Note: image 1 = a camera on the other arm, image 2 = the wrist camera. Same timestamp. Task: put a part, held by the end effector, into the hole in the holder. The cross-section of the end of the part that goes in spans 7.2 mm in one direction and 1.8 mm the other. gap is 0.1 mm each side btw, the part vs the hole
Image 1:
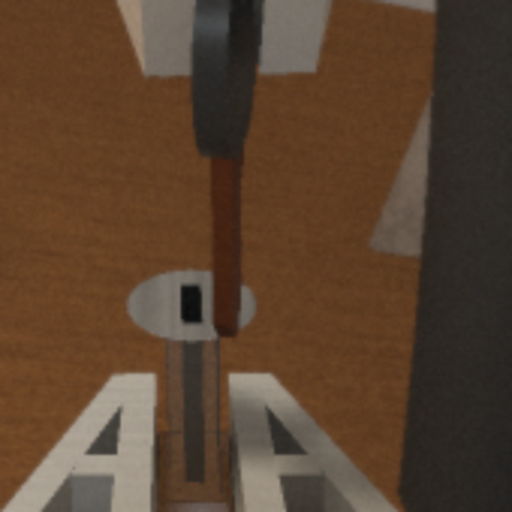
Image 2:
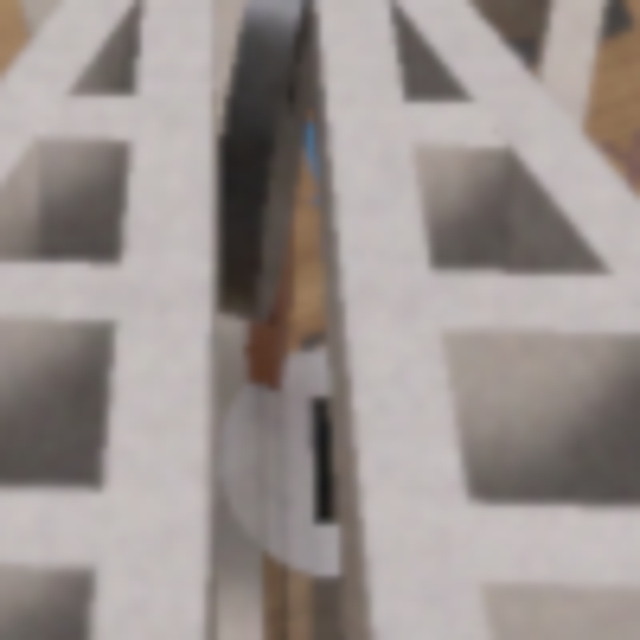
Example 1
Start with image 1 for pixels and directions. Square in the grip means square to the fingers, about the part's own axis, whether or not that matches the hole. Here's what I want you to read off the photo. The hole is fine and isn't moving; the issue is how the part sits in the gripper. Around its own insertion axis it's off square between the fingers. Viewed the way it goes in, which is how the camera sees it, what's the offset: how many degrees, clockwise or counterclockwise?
12 degrees clockwise
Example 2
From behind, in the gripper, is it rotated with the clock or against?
with
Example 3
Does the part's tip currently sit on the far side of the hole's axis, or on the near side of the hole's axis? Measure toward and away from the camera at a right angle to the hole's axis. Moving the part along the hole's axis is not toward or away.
near side
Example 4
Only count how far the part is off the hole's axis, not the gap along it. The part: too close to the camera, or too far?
Too close
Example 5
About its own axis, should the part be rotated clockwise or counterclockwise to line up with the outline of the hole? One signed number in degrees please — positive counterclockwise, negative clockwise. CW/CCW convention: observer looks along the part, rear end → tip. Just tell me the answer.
12
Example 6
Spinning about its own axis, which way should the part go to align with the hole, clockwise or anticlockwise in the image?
It should go anticlockwise.
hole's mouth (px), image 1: [191, 304]
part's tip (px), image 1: [228, 331]
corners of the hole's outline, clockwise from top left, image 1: [180, 284], [200, 284], [202, 324], [181, 324]
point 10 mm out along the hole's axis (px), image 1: [189, 218]
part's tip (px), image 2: [269, 370]
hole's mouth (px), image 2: [330, 460]
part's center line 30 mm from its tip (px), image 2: [267, 120]
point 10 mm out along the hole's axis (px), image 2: [332, 386]
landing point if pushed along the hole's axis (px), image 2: [269, 371]
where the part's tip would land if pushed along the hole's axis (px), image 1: [228, 332]
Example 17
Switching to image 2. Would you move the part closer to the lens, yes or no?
Yes
